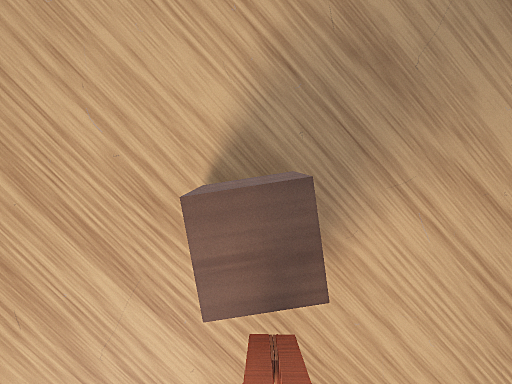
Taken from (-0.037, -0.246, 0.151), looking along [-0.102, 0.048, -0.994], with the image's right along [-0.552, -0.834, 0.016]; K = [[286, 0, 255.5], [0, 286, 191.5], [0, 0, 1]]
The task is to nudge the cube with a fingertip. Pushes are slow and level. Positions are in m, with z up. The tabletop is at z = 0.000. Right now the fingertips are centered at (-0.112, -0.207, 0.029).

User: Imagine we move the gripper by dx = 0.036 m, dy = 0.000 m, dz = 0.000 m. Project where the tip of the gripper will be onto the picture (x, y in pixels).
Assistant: (227, 282)

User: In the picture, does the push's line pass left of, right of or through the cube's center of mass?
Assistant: Left of it

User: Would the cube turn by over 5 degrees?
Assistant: Yes

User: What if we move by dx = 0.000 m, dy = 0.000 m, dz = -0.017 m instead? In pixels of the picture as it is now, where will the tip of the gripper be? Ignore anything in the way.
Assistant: (269, 324)

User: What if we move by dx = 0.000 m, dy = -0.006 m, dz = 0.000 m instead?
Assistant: (283, 338)

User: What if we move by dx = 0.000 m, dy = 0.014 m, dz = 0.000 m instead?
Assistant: (246, 361)

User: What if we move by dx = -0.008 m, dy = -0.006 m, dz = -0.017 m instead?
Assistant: (287, 329)

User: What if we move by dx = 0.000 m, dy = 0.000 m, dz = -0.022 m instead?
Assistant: (268, 319)

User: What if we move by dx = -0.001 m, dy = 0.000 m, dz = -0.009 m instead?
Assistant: (271, 334)
